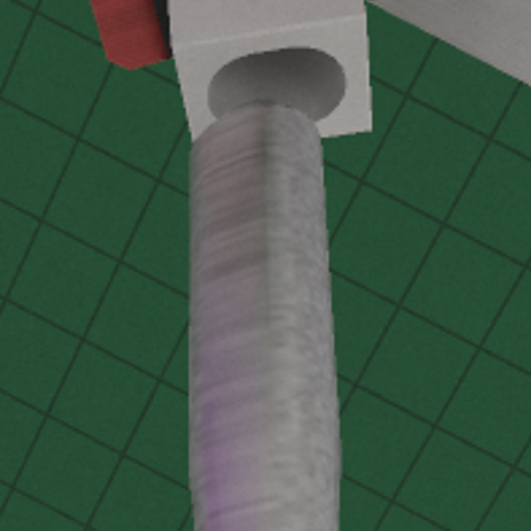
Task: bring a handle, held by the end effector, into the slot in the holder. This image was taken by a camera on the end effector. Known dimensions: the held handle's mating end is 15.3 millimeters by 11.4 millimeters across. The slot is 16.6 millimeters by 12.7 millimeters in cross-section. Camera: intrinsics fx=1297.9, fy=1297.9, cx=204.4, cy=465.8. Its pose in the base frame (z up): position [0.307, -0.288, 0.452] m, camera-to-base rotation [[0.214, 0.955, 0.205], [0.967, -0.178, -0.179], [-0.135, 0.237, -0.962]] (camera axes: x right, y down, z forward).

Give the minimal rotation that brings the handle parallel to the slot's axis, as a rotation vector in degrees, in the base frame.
[-2, 1, 3]

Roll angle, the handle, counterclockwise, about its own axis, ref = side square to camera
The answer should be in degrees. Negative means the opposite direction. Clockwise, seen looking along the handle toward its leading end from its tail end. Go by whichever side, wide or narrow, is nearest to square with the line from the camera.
26.6

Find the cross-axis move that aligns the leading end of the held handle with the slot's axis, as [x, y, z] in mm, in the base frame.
[0.5, 2.9, -0.6]

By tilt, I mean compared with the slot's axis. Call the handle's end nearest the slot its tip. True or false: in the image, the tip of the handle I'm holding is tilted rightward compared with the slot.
True

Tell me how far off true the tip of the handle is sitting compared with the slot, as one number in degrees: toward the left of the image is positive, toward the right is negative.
-3.5°

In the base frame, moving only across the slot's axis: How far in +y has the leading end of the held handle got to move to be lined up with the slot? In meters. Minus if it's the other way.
0.003

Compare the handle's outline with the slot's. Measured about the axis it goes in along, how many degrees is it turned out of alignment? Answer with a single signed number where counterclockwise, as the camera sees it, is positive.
+21.1 degrees

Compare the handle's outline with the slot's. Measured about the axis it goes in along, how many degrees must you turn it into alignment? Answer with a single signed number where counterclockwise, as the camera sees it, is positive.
-21.1 degrees

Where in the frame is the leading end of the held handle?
(254, 124)

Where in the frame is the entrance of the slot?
(276, 91)

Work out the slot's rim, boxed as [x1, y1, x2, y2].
[207, 47, 346, 133]

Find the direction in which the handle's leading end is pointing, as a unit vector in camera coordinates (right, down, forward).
[0.00, -0.86, 0.51]

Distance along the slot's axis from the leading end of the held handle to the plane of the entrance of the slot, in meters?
0.005 m

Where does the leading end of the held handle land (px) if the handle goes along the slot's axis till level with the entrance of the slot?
(250, 92)
